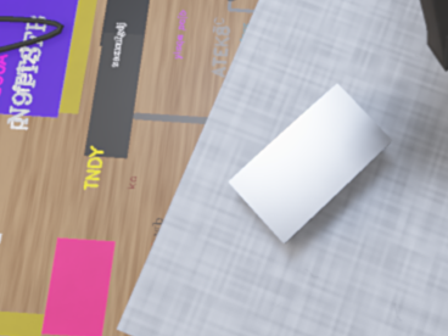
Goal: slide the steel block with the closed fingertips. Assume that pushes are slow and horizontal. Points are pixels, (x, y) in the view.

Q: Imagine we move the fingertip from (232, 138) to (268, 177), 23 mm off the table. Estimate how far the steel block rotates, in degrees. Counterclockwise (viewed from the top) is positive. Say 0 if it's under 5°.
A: 20
